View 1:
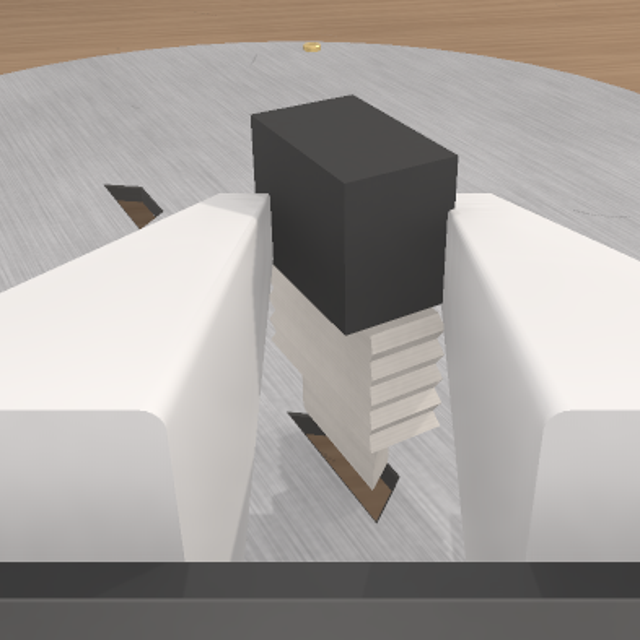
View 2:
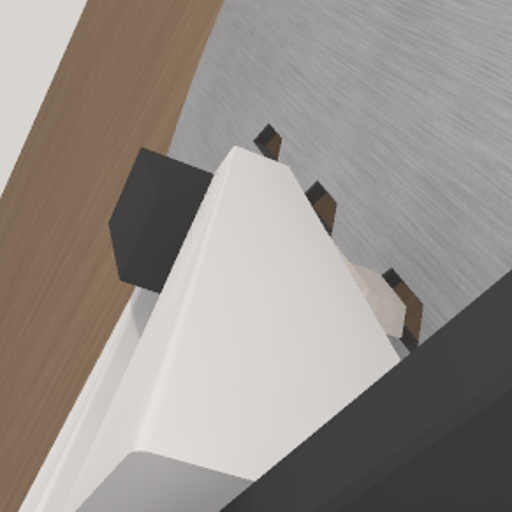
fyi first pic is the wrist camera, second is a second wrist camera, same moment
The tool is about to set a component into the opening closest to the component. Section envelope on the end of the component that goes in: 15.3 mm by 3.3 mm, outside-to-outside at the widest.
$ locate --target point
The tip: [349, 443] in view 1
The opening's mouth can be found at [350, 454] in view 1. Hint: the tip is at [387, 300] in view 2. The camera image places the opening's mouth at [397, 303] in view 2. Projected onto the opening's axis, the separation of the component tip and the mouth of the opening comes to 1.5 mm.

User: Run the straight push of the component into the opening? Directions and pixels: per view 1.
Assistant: Yes. It's lined up and straight, so slide it straight in.
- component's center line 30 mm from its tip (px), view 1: [349, 192]
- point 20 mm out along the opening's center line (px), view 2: [259, 255]
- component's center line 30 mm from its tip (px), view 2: [174, 225]
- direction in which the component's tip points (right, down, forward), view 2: [0.90, 0.33, 0.28]
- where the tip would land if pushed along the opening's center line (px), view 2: [396, 303]
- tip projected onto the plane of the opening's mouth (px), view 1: [349, 453]
